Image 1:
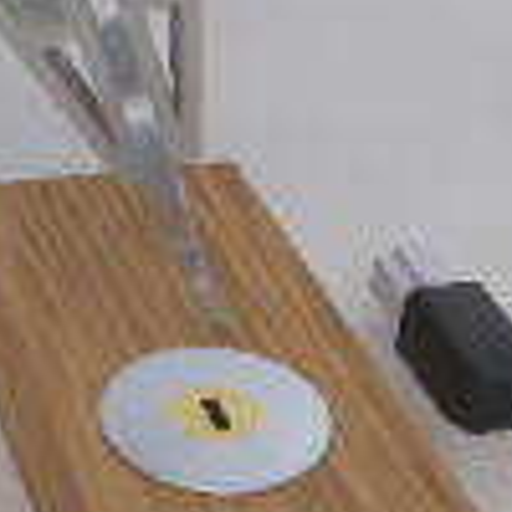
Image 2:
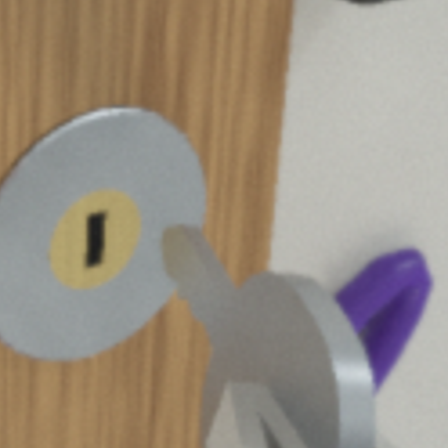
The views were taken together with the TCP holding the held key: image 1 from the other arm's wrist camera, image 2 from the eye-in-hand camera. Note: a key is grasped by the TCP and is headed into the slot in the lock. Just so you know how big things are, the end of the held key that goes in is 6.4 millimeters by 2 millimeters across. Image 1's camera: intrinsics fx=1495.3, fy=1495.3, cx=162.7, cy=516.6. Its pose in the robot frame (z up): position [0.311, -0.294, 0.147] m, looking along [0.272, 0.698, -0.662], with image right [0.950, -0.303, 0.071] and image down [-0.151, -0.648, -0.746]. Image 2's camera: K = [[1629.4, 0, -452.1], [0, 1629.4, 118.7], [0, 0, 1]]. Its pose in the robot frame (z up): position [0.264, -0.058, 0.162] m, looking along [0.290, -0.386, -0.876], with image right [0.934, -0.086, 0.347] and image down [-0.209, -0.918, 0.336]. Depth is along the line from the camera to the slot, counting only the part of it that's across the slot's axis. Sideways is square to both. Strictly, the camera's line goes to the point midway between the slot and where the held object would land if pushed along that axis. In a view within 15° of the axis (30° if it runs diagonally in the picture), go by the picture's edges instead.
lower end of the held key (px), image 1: x=214, y=317
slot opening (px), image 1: x=215, y=414
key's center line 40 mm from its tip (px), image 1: x=128, y=73
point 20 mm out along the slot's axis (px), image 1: x=230, y=287
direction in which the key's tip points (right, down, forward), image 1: [0.26, 0.57, 0.78]
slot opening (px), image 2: x=95, y=239
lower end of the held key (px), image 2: x=171, y=235
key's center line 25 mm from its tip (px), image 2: x=255, y=380
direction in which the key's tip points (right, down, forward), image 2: [0.02, -0.47, 0.88]
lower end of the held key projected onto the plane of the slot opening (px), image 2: x=101, y=194
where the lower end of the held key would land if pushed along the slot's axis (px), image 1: x=206, y=389
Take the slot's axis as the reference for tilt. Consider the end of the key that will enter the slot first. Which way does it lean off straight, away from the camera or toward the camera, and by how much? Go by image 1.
Away from the camera, 14°
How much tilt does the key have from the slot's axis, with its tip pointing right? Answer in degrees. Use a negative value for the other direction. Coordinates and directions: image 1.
18
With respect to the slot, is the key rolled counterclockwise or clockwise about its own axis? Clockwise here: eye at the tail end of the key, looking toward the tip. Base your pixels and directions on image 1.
clockwise
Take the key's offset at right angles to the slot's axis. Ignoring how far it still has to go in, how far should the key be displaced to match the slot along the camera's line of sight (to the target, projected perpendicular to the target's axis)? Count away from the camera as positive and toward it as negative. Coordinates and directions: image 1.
-5.3 mm
